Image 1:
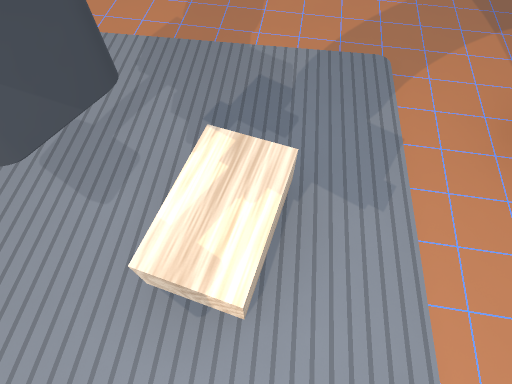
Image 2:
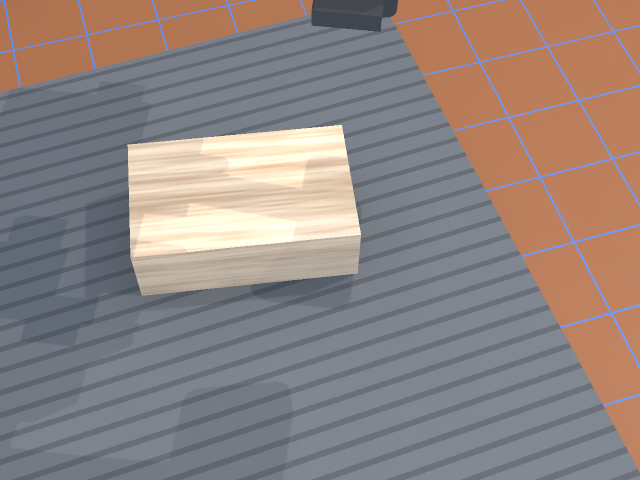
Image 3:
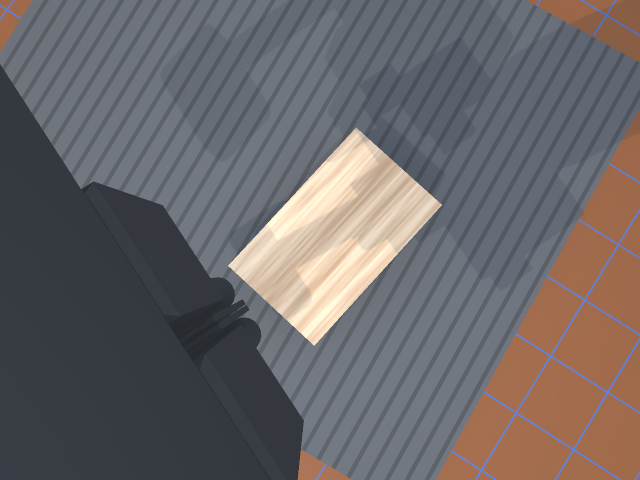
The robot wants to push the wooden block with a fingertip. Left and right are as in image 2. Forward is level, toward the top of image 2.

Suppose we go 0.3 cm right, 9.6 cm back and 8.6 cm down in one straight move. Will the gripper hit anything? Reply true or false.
false
